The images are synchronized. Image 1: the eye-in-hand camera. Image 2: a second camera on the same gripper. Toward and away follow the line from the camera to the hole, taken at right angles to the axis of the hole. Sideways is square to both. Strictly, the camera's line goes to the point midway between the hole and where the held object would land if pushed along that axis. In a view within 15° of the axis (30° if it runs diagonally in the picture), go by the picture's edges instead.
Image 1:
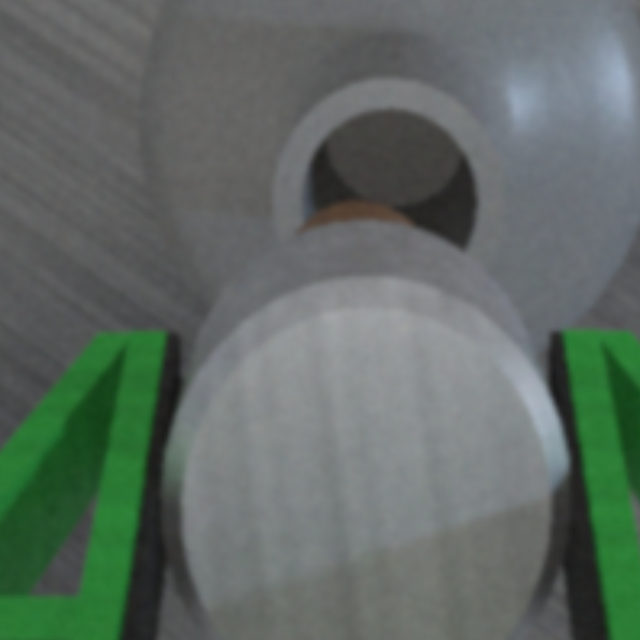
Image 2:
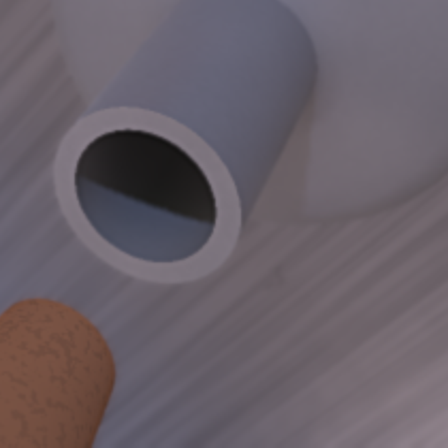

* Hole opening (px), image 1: (389, 200)
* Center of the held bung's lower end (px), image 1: (357, 285)
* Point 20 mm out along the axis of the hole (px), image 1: (383, 271)
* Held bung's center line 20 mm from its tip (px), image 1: (362, 407)
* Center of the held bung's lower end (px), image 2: (53, 357)
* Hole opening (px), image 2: (143, 196)
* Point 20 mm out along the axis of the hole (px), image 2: (57, 326)
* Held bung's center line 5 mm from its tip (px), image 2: (28, 396)
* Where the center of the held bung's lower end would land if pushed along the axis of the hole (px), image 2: (146, 212)
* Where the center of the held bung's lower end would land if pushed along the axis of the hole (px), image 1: (368, 207)

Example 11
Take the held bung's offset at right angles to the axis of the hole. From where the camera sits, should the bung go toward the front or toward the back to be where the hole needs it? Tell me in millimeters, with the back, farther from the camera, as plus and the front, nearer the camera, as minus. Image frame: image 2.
-1 mm

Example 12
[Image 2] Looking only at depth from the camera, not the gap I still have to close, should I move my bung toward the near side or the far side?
Toward the near side.

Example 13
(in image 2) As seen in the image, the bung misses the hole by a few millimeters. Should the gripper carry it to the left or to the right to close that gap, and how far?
To the left, 1 mm

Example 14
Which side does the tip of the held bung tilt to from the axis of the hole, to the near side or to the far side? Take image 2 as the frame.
Far side

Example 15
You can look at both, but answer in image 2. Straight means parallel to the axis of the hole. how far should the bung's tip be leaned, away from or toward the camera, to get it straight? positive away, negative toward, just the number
-3°
